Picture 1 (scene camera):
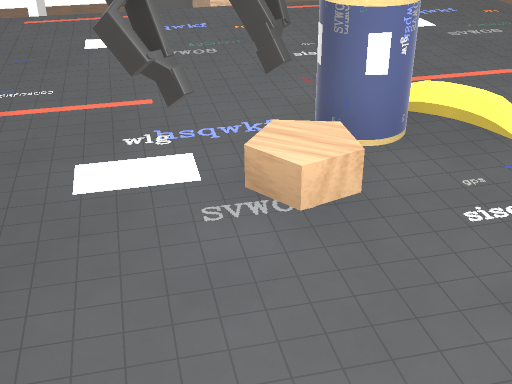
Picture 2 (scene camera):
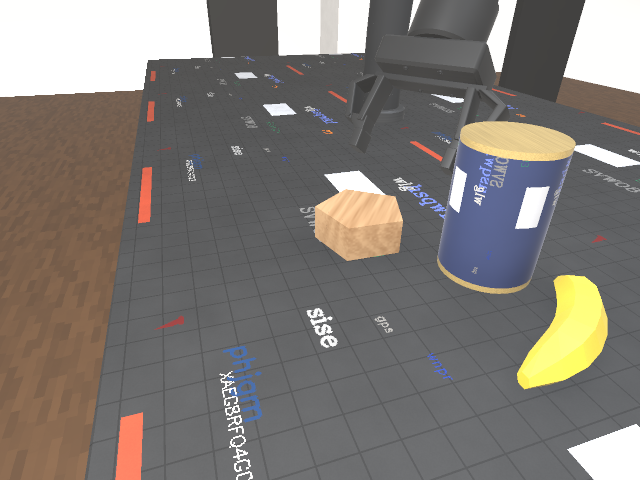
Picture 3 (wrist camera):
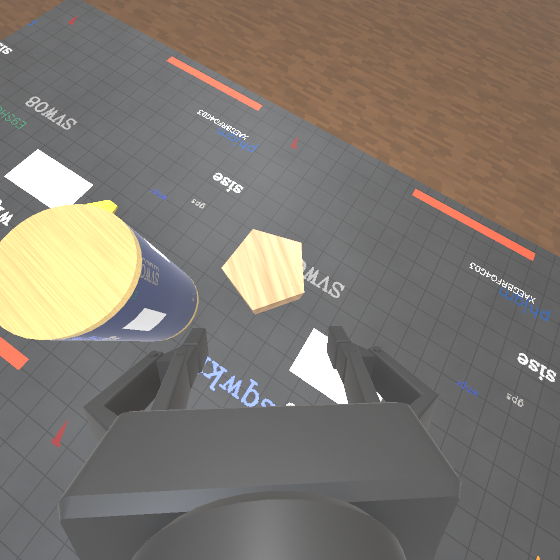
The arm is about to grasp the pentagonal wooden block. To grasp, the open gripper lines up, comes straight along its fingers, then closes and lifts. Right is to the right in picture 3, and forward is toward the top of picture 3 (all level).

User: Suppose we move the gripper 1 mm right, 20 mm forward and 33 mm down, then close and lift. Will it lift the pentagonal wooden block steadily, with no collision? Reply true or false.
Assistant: false

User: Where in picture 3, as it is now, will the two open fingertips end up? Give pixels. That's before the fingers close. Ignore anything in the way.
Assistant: [220, 318] and [318, 317]

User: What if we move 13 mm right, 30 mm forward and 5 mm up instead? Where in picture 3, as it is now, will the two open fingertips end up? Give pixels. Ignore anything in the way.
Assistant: [226, 298] and [343, 297]
